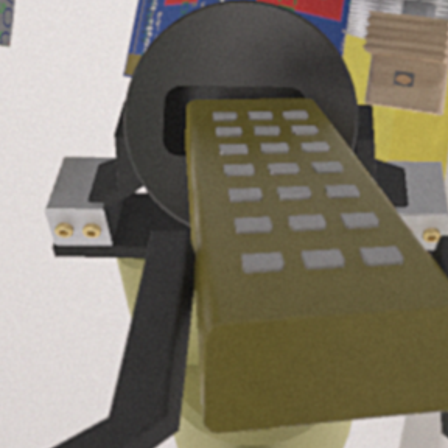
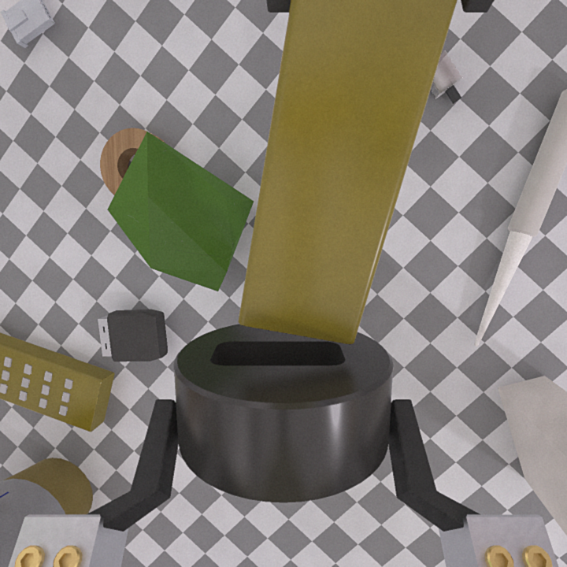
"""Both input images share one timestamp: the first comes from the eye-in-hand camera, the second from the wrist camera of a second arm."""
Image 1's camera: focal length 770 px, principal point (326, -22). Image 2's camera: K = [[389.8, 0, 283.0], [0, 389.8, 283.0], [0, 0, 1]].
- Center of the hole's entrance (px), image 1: (234, 121)
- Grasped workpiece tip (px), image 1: (251, 125)
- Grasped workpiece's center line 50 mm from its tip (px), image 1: (279, 200)
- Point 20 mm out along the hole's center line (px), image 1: (225, 128)
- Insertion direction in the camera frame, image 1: [-0.01, 0.10, 0.99]
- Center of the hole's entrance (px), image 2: (278, 352)
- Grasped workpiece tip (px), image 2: (296, 323)
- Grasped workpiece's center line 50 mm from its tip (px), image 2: (340, 133)
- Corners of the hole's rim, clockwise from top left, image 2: (218, 341), (338, 341), (347, 365), (207, 365)
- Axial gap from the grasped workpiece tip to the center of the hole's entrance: 8.5 mm
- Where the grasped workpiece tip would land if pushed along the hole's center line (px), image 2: (296, 352)
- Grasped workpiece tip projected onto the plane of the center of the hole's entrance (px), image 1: (254, 122)
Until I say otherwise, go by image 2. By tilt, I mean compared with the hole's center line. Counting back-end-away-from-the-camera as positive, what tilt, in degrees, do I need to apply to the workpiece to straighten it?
10.5 degrees
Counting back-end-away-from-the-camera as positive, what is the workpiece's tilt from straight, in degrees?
-10.5 degrees
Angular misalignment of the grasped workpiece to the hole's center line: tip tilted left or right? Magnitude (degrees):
Left, 10.9°
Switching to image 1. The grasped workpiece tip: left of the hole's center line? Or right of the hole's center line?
Right
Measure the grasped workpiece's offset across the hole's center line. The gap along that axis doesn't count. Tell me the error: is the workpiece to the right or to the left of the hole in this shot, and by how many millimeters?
To the right, 5.0 millimeters
